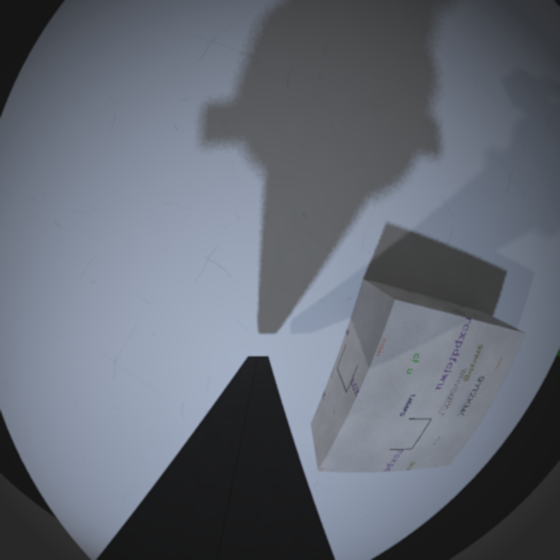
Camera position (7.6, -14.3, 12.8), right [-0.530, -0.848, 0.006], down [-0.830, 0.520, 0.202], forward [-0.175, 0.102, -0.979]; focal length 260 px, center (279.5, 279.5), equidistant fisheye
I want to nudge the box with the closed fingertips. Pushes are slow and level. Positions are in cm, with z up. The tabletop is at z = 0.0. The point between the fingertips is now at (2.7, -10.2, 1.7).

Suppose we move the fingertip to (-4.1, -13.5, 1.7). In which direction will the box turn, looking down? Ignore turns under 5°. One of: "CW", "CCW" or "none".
CCW

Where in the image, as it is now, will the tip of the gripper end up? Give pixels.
(372, 416)

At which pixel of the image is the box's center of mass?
(419, 388)
